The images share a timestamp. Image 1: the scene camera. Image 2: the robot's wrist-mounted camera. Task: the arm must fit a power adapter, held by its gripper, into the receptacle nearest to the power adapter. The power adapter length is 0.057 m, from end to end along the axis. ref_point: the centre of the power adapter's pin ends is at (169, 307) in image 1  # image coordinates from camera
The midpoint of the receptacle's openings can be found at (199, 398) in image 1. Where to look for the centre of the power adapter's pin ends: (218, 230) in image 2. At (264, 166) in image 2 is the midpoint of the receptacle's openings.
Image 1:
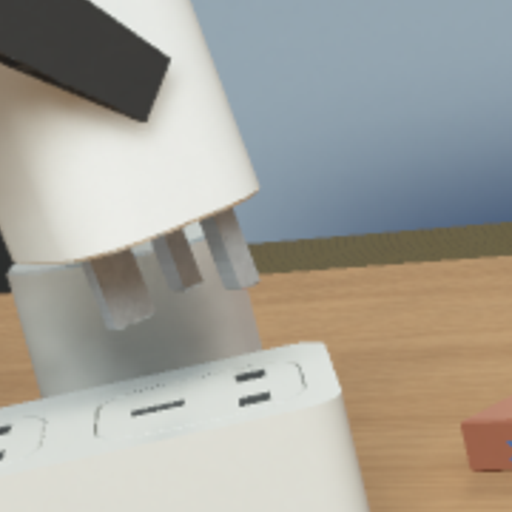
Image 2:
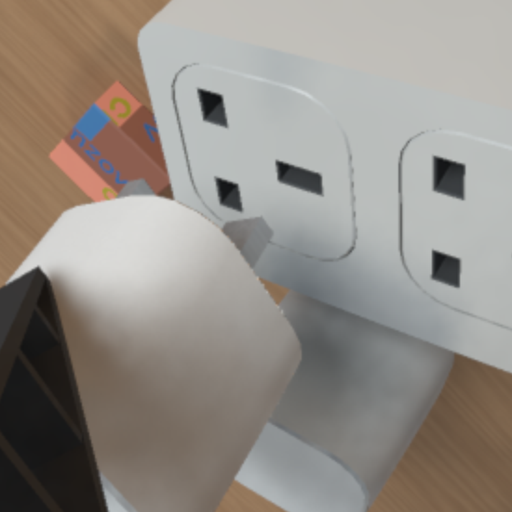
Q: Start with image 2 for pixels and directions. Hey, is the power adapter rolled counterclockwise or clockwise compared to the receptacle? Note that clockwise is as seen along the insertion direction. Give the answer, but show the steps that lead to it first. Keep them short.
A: Across its tip, its midline runs from (174, 170) to (258, 287)
Matched to the receptacle, that would run from (207, 171) to (228, 284)
So it's rolled about 27° counterclockwise
Answer: counterclockwise
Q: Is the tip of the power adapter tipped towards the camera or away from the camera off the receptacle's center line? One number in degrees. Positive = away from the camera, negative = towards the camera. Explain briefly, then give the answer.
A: If it were straight, the power adapter would be seen about 58° from end-on
It's seen about 54° from end-on
Its tail end leans 58 - 54 = 4° towards the camera, so its tip points away from the camera
Answer: 4
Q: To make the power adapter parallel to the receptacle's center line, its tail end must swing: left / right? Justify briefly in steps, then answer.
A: Tip at (218, 230)
30 mm back along its center line: (132, 359)
If it were straight, that would be at (114, 352)
The difference has a component of 17.8 px right
At about 6.26 px/mm, that's 17.8 / 6.26 = 2.8 mm
Its tail end leans asin(2.8 / 30) = 5° that way, so its tip points left
Answer: left
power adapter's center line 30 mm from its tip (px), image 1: (106, 145)
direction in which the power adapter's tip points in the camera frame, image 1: [0.28, 0.90, 0.33]
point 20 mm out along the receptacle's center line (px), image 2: (204, 238)
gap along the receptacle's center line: 17.3 mm
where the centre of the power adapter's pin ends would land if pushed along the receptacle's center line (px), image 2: (269, 168)
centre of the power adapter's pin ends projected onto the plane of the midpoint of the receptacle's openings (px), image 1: (193, 400)
